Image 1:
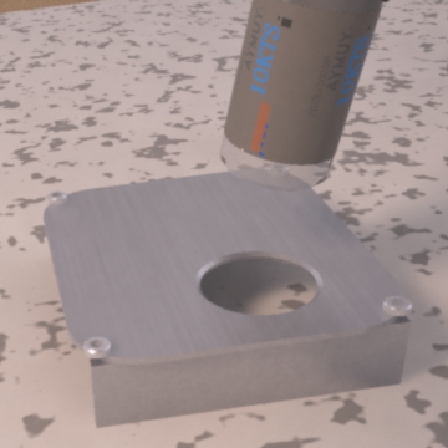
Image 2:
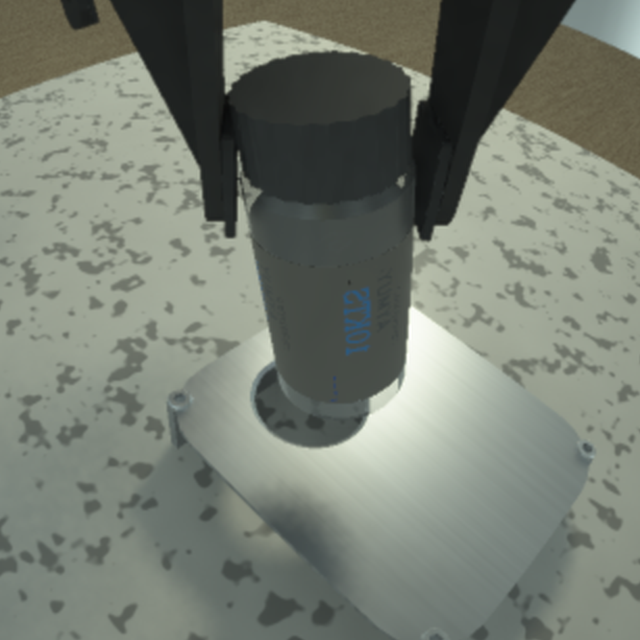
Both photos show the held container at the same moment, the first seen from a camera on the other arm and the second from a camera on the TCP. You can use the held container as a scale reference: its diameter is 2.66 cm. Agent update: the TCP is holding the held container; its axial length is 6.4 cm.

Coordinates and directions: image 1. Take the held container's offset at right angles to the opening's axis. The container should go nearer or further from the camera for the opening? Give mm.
Nearer, 12.7 mm.
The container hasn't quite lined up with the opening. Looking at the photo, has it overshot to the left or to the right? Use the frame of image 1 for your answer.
It has overshot to the right.
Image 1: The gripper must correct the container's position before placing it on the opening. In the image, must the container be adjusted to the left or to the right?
To the left
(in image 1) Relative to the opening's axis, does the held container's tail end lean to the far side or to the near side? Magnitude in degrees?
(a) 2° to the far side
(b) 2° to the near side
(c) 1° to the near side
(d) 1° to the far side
b
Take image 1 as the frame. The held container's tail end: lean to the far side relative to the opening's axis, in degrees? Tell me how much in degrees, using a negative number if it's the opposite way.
-2
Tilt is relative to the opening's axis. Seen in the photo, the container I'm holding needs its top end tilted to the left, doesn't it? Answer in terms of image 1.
Yes
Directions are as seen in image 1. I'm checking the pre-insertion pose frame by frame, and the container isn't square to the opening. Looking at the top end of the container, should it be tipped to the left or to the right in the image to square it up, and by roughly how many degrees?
To the left, about 11°
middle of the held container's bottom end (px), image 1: (271, 168)
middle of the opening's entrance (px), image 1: (258, 281)
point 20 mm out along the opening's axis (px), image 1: (261, 207)
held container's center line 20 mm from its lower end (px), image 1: (293, 89)
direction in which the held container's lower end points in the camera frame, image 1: [-0.10, 0.79, 0.61]
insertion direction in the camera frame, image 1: [0.08, 0.83, 0.55]
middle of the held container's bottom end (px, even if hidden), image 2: (341, 372)
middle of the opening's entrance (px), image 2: (310, 397)
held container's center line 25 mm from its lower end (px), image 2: (336, 285)
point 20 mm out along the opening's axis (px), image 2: (320, 343)
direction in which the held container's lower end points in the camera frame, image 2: [0.15, 0.62, 0.77]
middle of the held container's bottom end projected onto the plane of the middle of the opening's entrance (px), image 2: (326, 438)
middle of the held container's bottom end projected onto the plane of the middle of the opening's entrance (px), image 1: (267, 256)
